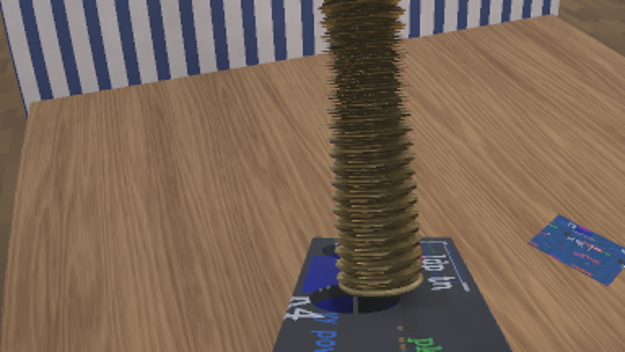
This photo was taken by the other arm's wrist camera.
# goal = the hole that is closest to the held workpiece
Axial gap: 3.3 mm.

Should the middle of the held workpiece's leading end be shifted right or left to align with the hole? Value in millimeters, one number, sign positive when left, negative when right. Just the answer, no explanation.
5.9
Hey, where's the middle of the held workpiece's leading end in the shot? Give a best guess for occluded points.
(380, 284)
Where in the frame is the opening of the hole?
(354, 297)
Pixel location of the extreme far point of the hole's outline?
(355, 283)
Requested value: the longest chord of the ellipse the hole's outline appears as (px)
92 px
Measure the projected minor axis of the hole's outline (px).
30 px
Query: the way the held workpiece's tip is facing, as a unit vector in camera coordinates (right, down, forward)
[0.07, 1.00, -0.06]
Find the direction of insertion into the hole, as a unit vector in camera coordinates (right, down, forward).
[0.00, 1.00, -0.07]
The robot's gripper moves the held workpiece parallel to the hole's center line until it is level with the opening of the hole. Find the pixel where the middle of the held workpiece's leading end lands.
(380, 297)
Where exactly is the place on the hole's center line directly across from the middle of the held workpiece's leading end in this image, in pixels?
(354, 284)
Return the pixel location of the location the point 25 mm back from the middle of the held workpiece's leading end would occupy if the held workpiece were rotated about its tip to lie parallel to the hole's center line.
(380, 178)
